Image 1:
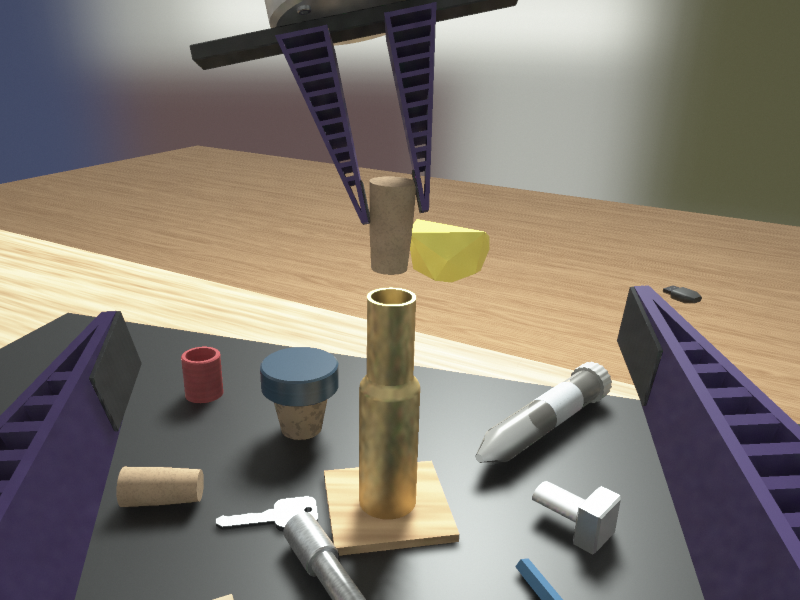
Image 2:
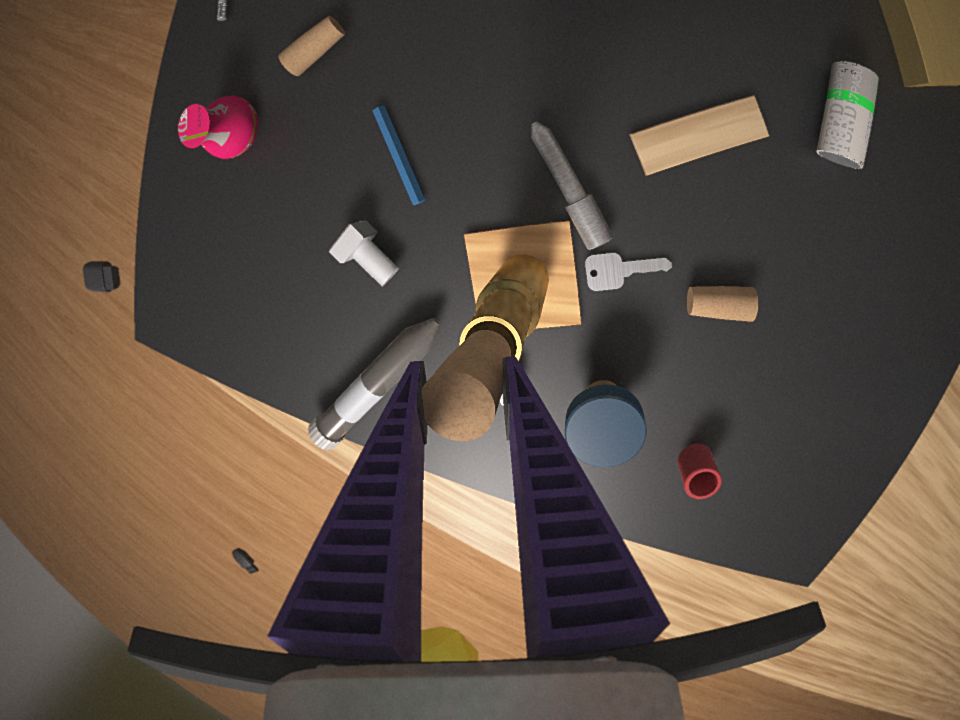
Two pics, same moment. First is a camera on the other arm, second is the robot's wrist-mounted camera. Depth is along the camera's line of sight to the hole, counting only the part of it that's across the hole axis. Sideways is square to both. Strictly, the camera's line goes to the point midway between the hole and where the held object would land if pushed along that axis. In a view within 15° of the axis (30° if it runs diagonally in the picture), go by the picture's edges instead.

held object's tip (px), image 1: (389, 268)
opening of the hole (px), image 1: (391, 296)
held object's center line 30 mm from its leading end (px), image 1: (392, 193)
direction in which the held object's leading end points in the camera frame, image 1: [-0.05, 0.93, 0.38]
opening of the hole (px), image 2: (490, 346)
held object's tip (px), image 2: (486, 353)
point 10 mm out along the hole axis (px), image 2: (484, 357)
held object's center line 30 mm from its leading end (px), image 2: (461, 398)
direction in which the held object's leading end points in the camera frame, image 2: [0.21, -0.37, 0.91]
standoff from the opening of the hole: 13 mm
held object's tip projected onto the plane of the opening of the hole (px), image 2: (494, 338)
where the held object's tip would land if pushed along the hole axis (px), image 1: (388, 299)

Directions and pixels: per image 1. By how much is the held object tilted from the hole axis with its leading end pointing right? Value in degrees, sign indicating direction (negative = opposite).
-1

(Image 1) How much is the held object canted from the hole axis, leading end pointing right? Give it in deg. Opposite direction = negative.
-1

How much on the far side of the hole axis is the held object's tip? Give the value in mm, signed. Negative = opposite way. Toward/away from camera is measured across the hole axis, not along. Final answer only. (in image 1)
-3

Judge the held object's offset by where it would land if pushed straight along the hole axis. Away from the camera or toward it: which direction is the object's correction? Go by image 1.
Away from the camera.
